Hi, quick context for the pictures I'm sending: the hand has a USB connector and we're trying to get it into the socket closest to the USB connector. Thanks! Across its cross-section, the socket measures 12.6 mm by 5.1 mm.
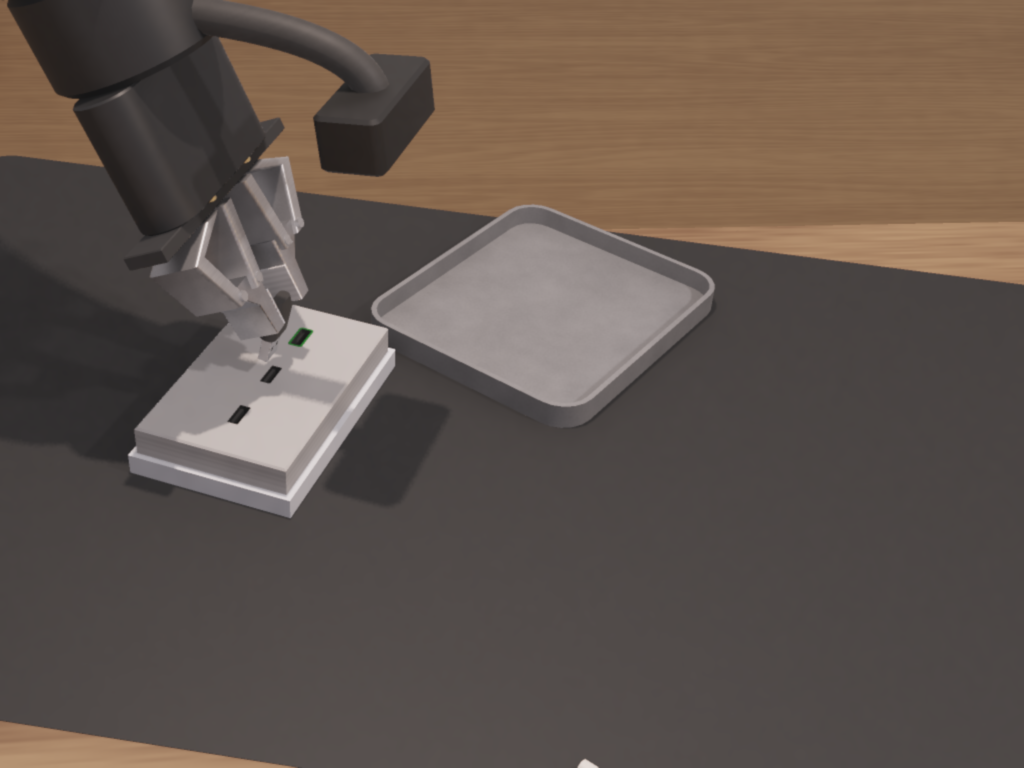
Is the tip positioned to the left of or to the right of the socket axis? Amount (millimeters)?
1.3 mm left
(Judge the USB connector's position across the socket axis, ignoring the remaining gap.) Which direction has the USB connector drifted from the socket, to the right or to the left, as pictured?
It has drifted to the left.
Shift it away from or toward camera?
Toward
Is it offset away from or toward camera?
Away
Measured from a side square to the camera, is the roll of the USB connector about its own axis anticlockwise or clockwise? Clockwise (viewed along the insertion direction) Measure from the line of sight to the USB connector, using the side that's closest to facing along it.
clockwise
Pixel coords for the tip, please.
[267, 354]
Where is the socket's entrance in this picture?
[271, 374]
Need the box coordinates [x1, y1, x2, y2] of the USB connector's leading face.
[257, 346, 277, 362]
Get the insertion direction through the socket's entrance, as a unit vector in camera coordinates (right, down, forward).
[-0.06, 0.79, 0.61]
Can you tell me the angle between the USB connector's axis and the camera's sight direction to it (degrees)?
56
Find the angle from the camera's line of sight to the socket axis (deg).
53
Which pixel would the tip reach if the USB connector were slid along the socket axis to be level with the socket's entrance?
[267, 369]
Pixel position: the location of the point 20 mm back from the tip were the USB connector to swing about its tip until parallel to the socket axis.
[265, 317]
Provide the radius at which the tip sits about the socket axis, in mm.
4.2
